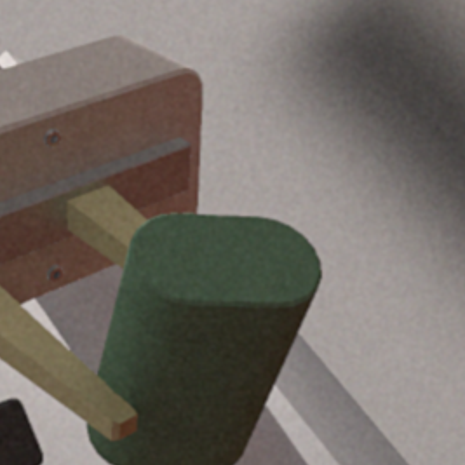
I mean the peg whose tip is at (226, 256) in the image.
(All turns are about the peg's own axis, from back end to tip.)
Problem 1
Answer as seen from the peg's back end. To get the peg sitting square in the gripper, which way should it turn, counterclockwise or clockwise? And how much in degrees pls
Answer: 30.8° clockwise

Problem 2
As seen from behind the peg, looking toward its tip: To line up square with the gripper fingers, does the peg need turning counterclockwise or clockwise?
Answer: Clockwise

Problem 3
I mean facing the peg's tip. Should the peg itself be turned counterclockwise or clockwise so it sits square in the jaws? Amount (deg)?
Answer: 30.8° counterclockwise
